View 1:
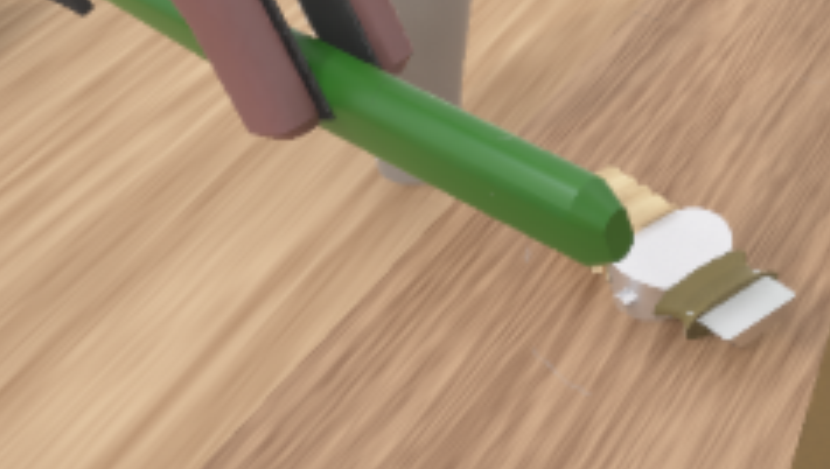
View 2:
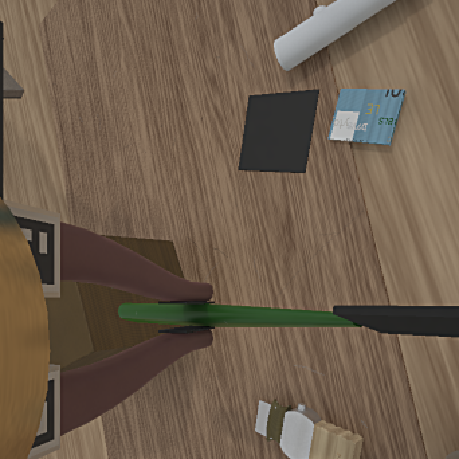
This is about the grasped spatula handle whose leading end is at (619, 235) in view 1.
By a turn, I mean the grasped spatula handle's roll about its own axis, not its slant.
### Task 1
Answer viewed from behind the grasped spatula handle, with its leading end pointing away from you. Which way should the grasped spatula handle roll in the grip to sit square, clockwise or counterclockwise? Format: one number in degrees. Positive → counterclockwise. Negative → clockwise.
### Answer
13
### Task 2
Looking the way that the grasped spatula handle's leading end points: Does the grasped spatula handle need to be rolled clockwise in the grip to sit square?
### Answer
No
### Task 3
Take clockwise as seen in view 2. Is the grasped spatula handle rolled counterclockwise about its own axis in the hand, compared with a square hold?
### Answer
No
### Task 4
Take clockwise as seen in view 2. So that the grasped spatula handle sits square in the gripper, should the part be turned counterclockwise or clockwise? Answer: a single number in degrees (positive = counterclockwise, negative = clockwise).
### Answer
13
